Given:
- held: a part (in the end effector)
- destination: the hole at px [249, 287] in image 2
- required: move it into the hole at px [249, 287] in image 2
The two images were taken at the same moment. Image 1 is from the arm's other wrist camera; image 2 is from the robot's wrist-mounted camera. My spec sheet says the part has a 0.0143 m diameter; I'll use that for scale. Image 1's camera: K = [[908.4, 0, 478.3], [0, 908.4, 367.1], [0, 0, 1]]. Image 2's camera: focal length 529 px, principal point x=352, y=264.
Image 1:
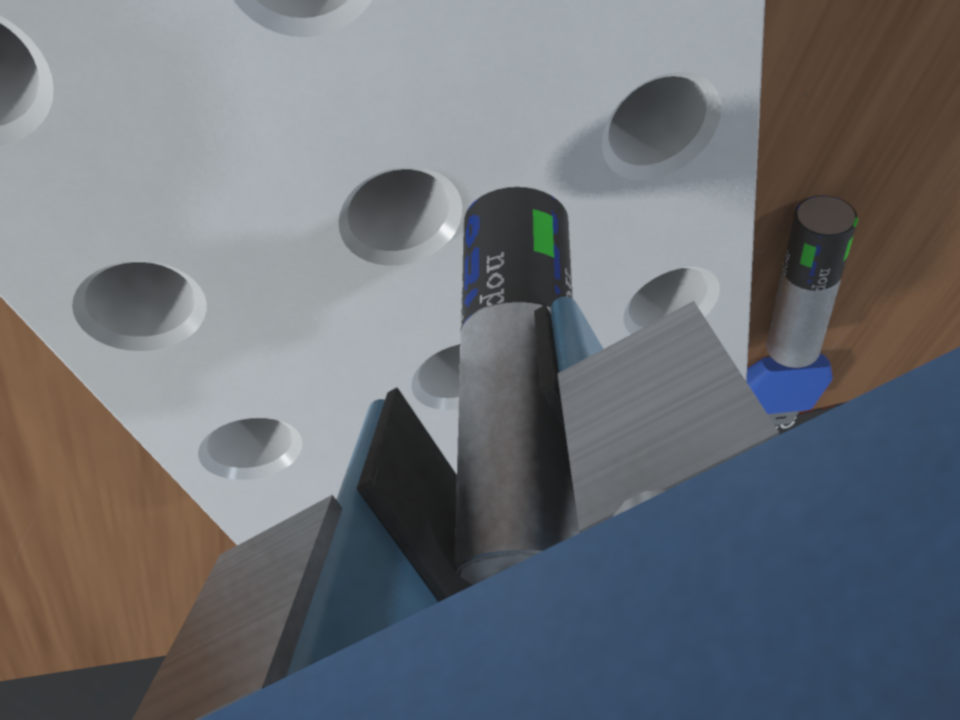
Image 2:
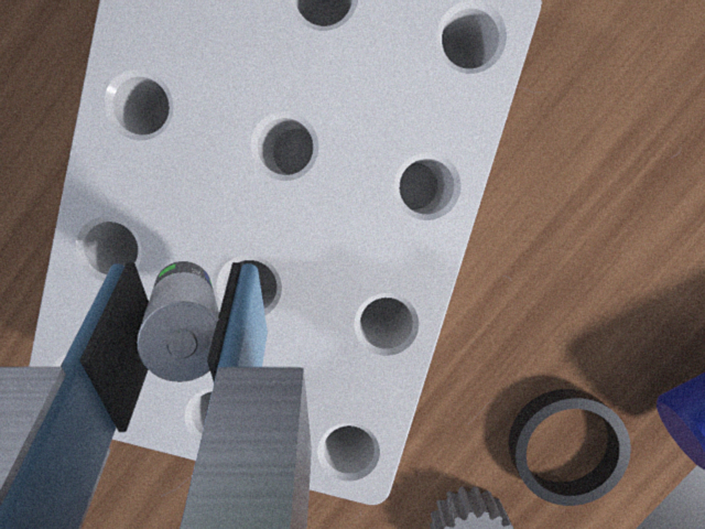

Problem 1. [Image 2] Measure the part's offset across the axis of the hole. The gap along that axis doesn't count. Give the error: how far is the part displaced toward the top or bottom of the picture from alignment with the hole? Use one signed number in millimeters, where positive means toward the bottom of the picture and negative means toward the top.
-1.9 mm
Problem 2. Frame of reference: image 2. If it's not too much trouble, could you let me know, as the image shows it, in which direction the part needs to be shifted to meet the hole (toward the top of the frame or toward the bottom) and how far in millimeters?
Toward the bottom of the frame, 1.9 mm
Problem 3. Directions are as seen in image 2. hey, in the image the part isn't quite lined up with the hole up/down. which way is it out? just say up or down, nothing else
up
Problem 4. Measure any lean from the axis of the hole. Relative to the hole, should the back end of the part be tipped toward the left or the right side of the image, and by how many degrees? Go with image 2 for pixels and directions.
Toward the left side, 17 degrees
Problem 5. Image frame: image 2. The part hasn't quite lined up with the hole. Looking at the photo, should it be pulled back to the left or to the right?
It should be pulled back to the right.
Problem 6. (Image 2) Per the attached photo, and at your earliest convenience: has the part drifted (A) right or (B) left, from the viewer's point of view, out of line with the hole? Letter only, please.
B
